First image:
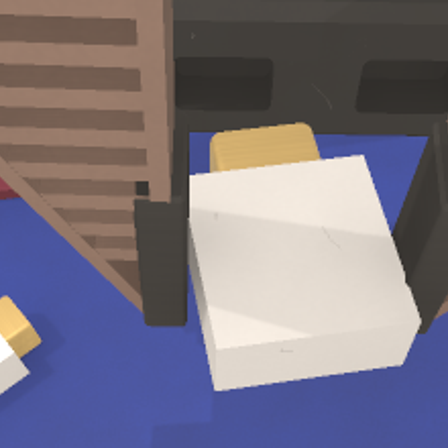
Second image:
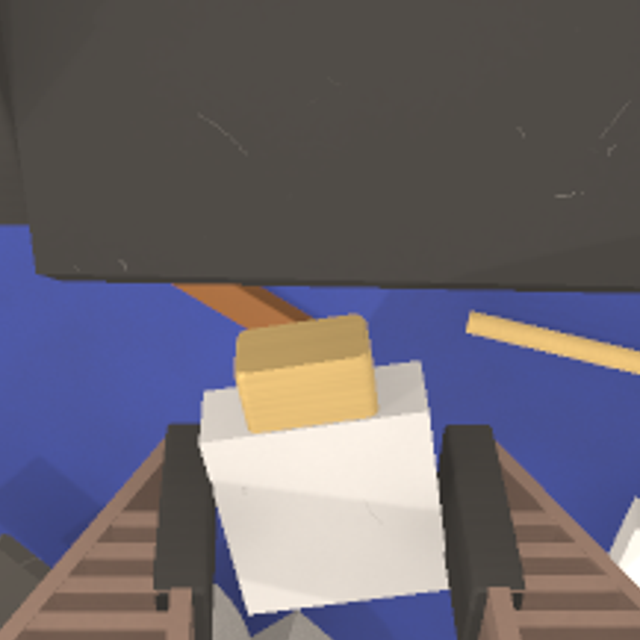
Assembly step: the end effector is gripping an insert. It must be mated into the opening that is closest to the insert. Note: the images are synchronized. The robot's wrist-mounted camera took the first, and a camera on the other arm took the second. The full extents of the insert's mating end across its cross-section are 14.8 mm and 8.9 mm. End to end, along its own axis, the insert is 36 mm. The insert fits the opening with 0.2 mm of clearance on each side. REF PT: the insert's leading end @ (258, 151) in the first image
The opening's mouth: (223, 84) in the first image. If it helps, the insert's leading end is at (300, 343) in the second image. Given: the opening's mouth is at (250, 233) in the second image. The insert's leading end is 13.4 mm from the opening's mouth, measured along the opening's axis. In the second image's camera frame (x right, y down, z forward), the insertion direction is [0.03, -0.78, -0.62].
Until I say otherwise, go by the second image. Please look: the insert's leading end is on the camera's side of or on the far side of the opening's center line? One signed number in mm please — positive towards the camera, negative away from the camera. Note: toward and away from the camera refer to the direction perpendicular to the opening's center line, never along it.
0

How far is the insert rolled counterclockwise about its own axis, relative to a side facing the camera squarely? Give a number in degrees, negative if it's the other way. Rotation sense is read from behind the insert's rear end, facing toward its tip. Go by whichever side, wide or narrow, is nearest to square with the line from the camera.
5

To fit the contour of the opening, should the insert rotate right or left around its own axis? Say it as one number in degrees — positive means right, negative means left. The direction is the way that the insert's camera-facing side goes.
-1

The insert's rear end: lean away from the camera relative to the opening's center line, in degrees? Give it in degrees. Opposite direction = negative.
0

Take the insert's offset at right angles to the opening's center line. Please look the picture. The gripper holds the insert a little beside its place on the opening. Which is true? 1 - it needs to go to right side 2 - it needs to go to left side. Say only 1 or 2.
2

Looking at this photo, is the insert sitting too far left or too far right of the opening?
It's sitting too far right.

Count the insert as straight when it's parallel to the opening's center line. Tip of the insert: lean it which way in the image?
Right

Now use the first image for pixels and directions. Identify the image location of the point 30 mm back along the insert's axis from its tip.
(303, 317)

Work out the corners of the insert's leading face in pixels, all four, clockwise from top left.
(211, 133), (308, 122), (301, 168), (210, 179)

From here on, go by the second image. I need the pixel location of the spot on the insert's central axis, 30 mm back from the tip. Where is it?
(339, 539)

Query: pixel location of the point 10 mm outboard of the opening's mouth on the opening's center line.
(251, 317)

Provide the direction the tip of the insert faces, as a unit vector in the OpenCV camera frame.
[-0.16, -0.77, -0.62]

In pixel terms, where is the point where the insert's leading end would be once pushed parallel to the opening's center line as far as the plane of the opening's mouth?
(303, 232)

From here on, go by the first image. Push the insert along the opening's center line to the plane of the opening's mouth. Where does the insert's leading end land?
(257, 88)
